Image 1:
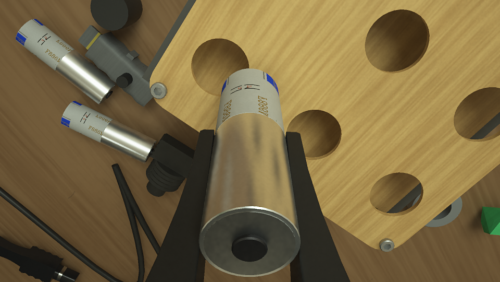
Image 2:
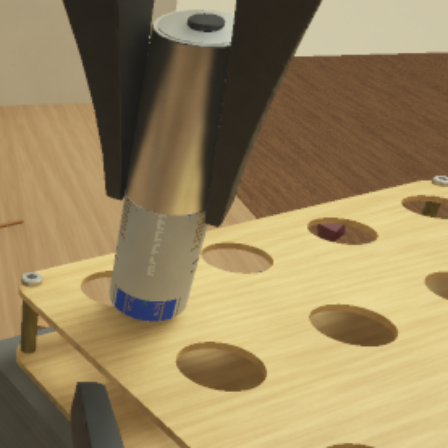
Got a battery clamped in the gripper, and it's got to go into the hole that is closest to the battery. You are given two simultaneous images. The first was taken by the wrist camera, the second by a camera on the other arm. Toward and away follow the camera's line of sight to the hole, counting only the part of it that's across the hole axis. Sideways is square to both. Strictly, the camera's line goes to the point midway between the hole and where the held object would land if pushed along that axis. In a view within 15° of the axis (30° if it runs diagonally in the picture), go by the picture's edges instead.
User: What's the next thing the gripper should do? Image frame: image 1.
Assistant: Tilt the battery's rear end 6 degrees to the left and 6 degrees nearer to the camera, pivoting on its leading end. Move the battery 13.7 mm to the left and 4.0 mm nearer to the camera. Then guide it straight in.
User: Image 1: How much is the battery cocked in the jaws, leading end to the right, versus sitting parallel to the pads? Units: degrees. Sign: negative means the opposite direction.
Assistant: 0
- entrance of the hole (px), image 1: (220, 68)
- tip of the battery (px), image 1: (249, 95)
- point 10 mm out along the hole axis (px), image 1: (215, 75)
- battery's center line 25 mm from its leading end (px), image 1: (249, 131)
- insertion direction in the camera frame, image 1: [0.07, -0.42, 0.90]
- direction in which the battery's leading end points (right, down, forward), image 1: [0.00, -0.55, 0.84]
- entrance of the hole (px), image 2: (117, 287)
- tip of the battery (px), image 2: (147, 297)
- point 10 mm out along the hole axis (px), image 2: (121, 256)
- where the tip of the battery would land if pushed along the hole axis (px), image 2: (145, 310)
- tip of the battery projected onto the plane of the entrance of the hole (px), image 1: (250, 91)
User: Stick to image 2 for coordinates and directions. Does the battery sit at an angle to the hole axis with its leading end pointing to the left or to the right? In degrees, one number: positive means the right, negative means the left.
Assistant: -2
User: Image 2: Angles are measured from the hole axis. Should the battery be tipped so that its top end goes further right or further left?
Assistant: left
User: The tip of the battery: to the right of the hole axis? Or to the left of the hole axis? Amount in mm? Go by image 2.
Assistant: 8.6 mm right
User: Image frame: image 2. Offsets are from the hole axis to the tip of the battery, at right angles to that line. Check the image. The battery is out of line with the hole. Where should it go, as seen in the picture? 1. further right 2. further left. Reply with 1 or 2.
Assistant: 2
